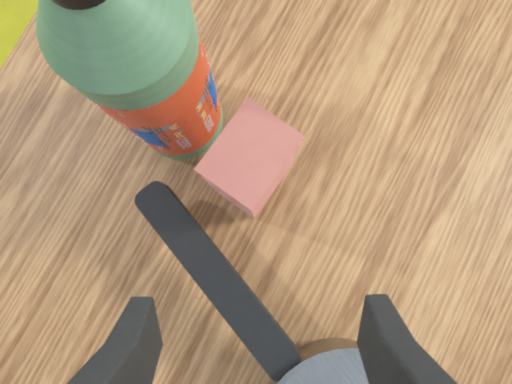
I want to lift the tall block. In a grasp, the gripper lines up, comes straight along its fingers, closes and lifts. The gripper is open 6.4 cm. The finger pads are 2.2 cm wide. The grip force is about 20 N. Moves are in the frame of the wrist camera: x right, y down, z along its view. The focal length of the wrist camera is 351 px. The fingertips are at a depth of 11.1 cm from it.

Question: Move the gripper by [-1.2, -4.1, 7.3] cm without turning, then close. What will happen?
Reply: It slips out as the fingers close.

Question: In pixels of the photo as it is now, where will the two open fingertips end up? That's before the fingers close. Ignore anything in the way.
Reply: [174, 192] and [296, 190]

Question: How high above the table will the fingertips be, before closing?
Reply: 7.7 cm

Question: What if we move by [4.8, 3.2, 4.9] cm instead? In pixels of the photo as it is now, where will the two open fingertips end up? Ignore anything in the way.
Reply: [293, 353] and [434, 351]
